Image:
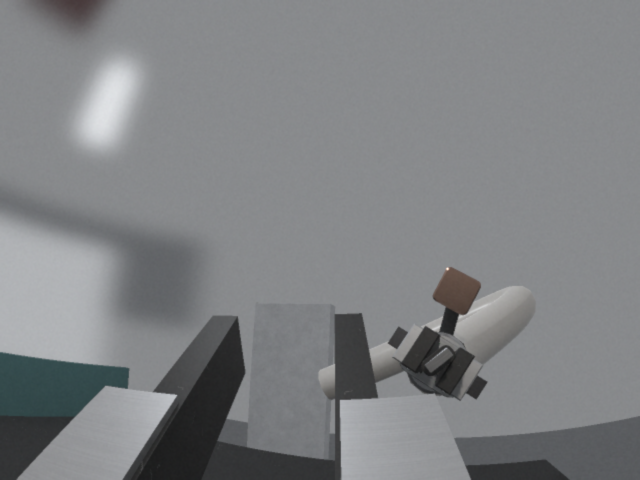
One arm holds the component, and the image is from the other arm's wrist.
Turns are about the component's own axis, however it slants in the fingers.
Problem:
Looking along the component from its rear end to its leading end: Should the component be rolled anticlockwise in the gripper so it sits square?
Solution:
no
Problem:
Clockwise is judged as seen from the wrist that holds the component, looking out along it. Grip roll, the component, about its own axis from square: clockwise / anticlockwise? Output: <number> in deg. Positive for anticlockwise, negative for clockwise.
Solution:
+19
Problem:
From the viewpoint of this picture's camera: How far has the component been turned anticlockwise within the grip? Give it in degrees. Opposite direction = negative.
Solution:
-19
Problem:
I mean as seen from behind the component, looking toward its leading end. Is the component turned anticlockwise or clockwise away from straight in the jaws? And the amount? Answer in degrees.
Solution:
anticlockwise, 19°
